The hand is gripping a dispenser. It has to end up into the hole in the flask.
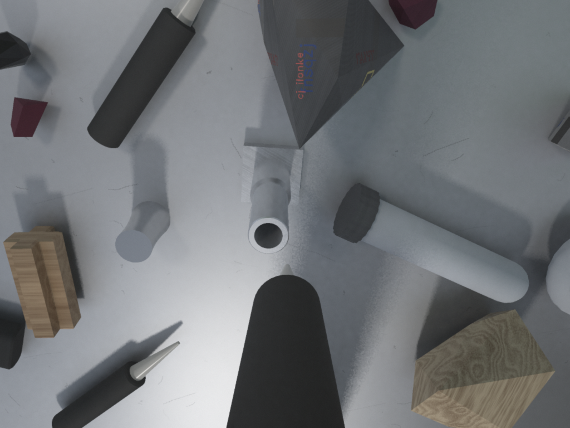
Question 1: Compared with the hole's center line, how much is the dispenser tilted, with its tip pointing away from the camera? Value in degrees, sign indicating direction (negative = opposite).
14.3

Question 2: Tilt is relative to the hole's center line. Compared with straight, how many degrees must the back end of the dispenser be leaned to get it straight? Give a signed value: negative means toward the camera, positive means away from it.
+14.3°

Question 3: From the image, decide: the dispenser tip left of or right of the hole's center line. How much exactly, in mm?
right, 7.2 mm

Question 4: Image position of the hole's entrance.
[268, 235]

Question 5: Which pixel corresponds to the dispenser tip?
[287, 266]

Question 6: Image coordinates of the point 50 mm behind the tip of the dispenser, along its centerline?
[286, 321]

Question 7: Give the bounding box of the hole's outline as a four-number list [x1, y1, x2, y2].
[254, 222, 282, 248]

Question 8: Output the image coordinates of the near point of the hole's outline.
[268, 222]

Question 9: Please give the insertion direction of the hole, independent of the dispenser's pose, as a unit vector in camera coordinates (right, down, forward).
[-0.01, -0.40, 0.92]

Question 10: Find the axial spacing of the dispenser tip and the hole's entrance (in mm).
25.4 mm

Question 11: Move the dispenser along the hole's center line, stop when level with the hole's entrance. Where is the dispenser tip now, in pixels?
[286, 235]

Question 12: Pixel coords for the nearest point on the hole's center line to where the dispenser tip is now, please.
[266, 267]
